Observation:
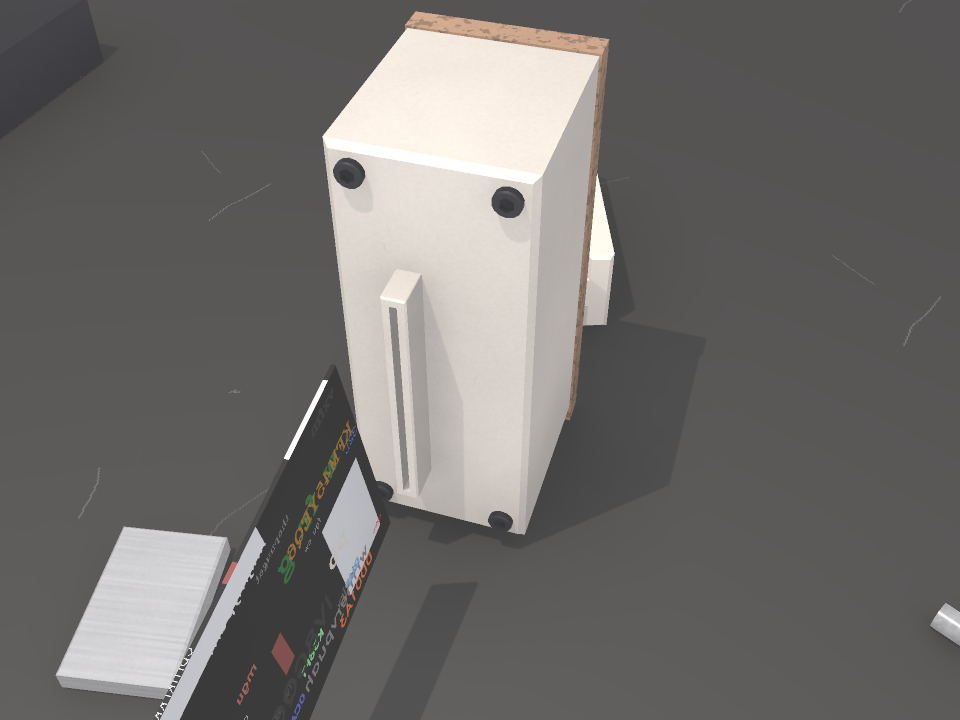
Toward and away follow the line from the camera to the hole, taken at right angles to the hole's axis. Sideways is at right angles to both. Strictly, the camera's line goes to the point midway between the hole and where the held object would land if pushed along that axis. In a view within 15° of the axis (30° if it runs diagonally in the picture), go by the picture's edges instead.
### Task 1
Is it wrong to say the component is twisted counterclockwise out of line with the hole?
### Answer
No
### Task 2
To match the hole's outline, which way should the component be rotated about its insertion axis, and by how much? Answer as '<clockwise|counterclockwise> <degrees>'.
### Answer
clockwise 4
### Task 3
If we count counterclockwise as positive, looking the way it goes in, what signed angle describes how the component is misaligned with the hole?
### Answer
4°
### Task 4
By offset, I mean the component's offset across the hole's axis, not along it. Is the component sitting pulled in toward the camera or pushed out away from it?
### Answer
Pulled in toward the camera, 5 mm.
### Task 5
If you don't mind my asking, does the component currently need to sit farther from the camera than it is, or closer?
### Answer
farther
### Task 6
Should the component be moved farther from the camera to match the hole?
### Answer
Yes
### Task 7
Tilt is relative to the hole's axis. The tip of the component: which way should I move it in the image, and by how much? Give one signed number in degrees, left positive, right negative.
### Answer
-3°
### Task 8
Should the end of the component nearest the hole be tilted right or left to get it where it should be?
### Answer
right
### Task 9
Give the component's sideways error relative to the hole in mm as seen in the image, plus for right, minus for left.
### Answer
-2 mm
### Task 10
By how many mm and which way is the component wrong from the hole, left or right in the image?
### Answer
2 mm left
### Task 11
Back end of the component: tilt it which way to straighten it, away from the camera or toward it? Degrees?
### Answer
Toward the camera, 8°
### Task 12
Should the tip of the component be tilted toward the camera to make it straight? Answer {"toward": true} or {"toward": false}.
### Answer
{"toward": false}
